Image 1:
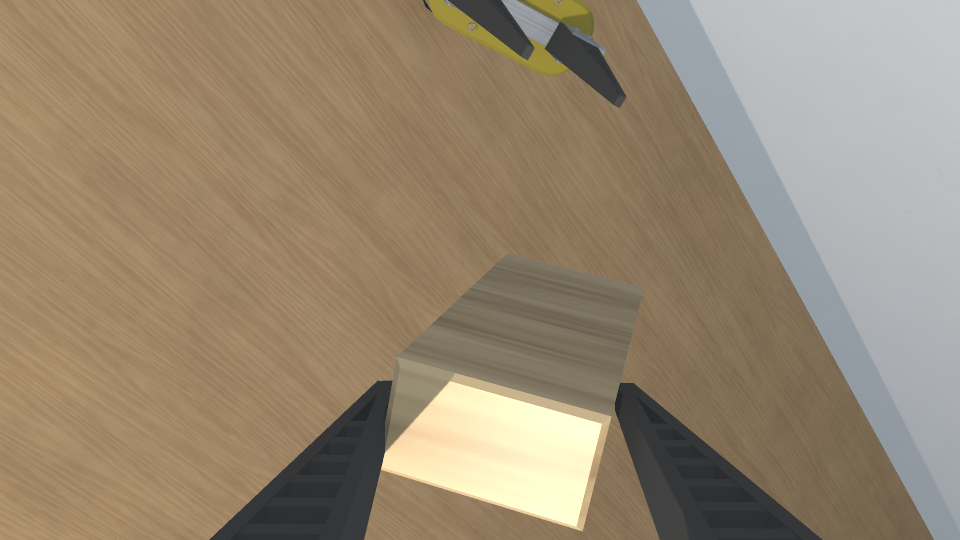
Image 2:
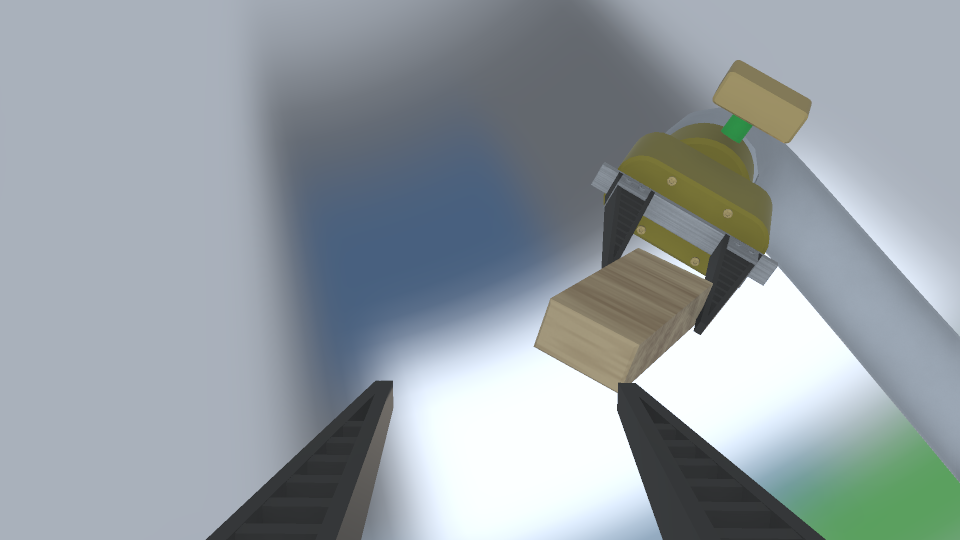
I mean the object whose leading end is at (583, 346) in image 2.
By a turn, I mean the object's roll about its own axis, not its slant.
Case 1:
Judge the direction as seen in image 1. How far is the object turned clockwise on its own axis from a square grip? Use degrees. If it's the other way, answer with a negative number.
11
